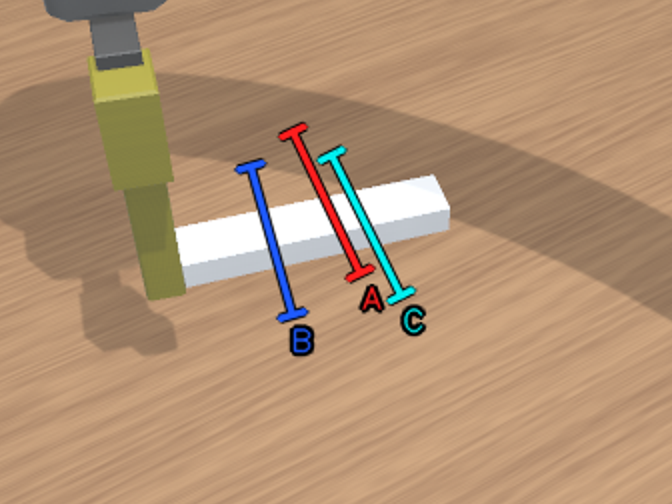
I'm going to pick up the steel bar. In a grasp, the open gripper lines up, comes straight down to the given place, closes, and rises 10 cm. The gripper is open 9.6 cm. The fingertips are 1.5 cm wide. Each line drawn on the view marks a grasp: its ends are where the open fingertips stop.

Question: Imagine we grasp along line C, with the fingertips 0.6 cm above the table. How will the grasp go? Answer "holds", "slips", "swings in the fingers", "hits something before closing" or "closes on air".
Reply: holds
